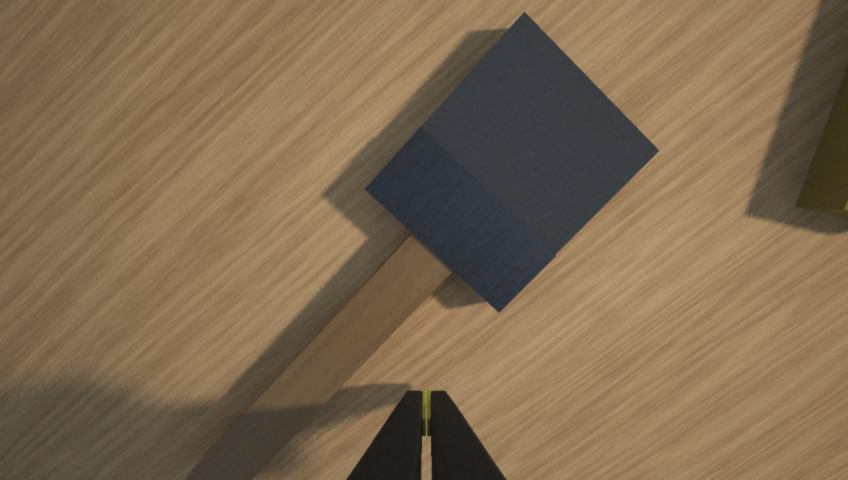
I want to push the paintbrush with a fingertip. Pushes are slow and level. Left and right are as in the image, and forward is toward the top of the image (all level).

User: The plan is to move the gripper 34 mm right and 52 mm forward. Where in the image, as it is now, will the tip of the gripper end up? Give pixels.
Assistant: (528, 250)

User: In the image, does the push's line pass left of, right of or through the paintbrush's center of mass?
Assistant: Right of it

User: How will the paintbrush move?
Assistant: It slides, and turns counterclockwise by about 15° (seen from above).
